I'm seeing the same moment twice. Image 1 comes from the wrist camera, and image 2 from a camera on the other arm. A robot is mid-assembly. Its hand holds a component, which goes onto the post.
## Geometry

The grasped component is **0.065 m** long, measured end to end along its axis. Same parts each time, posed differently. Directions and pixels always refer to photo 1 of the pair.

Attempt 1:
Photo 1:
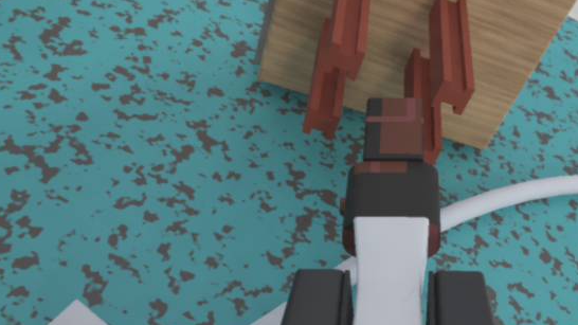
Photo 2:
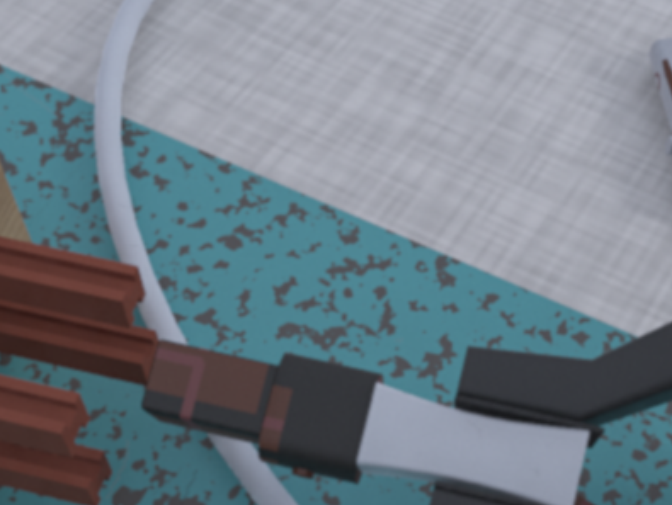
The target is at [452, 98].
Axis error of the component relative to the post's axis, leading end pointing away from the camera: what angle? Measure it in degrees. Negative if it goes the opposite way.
0.0

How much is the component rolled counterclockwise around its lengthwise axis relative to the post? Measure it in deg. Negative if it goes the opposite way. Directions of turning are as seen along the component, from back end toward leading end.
20.8

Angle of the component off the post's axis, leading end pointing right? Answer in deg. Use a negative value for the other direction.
0.0

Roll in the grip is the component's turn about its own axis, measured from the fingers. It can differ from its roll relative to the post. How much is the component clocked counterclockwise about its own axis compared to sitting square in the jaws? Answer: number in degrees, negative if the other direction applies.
0.0

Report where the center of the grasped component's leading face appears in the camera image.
[395, 119]

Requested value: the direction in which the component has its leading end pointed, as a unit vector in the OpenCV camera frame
[0.04, -0.76, 0.65]

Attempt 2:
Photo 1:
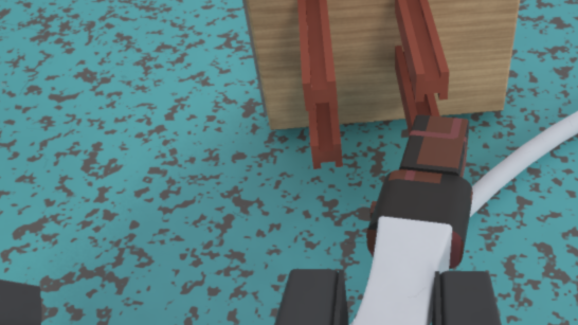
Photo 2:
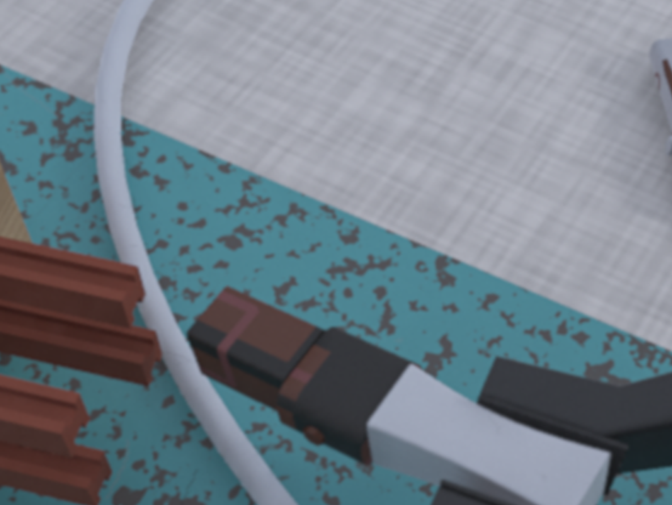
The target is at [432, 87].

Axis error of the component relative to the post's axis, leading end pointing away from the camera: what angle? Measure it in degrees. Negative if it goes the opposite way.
11.0

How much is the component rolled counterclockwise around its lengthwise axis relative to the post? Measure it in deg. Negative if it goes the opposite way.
0.0

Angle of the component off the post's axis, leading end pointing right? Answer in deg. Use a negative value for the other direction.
15.5

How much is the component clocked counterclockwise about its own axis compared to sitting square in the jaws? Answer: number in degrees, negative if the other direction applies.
-0.1

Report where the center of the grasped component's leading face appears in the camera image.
[441, 139]

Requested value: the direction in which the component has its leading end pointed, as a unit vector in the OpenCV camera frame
[0.20, -0.68, 0.70]
